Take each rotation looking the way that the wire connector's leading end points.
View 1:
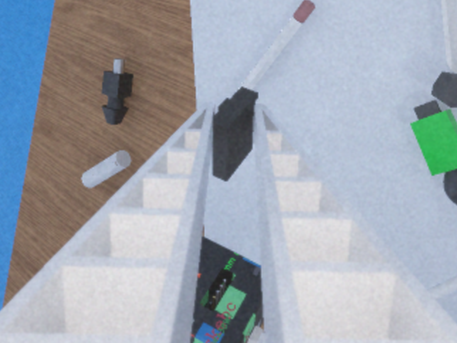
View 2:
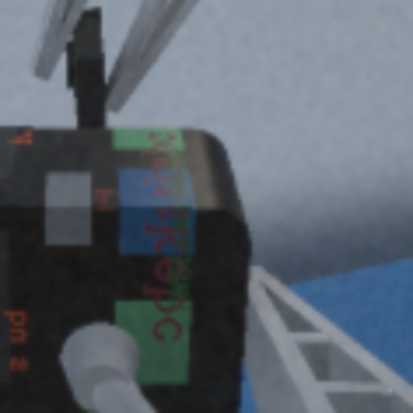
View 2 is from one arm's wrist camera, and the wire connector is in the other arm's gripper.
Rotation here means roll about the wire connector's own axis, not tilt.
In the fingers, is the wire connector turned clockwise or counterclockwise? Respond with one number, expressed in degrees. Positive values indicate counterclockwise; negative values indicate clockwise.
-29.4
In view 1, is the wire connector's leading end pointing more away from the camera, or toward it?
Away
